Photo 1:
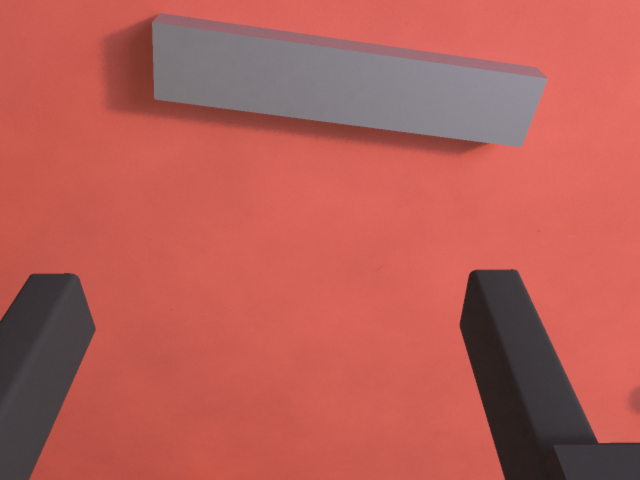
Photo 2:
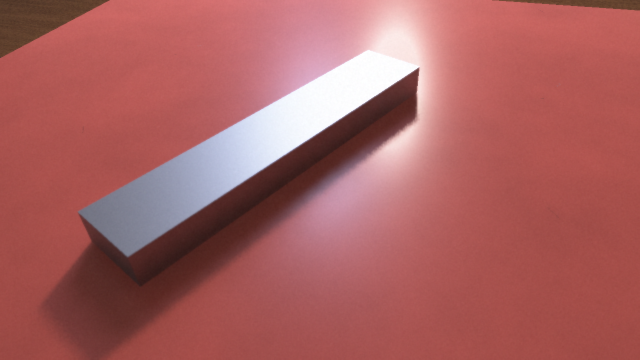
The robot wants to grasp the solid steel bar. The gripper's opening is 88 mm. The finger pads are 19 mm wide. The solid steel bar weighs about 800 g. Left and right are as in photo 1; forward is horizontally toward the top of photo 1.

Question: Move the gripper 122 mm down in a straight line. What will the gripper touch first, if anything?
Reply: Nothing
